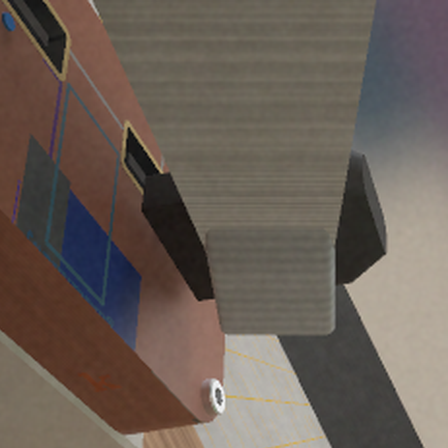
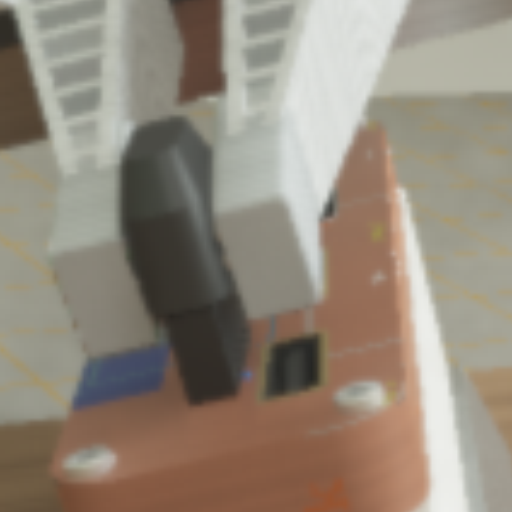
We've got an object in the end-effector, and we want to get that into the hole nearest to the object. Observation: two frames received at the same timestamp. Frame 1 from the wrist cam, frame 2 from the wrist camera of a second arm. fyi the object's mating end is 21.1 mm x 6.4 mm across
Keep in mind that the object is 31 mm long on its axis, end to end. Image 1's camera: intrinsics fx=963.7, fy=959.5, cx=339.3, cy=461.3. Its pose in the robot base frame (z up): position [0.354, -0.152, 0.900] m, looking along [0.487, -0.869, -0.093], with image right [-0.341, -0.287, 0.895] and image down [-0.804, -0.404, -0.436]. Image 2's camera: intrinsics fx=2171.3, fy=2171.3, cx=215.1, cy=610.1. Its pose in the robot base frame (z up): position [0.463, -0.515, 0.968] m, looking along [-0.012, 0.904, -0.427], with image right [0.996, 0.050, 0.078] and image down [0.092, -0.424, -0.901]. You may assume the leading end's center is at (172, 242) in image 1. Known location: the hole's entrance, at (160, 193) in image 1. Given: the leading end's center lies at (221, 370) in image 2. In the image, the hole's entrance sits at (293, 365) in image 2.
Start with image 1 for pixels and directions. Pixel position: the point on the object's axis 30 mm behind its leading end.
(370, 206)
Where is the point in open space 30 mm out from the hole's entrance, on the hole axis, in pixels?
(351, 150)
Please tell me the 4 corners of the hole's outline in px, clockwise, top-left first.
(127, 124), (191, 219), (189, 255), (123, 163)
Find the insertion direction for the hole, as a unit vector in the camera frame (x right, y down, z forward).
[-0.96, 0.14, 0.25]
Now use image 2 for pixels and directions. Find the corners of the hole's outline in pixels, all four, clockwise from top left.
(268, 345), (321, 331), (320, 387), (263, 401)
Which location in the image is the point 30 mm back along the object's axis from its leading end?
(155, 142)
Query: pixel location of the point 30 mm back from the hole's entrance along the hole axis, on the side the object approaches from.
(231, 135)
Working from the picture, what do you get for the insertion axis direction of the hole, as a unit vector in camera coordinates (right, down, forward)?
[0.26, 0.88, 0.40]
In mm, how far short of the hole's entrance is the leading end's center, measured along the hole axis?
2.0 mm
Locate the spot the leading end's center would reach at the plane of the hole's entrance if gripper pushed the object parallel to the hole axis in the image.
(225, 384)
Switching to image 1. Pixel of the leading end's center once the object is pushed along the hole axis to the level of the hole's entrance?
(160, 245)
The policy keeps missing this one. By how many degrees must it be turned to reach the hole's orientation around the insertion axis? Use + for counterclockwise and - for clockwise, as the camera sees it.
3°
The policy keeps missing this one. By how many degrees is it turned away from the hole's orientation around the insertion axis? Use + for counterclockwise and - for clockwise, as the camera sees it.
-3°
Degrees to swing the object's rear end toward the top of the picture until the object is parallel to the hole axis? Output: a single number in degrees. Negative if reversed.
2
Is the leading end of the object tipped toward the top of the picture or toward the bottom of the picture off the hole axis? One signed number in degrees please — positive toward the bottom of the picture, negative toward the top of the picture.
-2
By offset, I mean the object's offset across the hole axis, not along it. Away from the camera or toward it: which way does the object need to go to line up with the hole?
away
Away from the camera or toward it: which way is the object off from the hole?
toward
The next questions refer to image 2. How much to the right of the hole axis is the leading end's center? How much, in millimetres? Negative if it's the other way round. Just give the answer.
-8.8
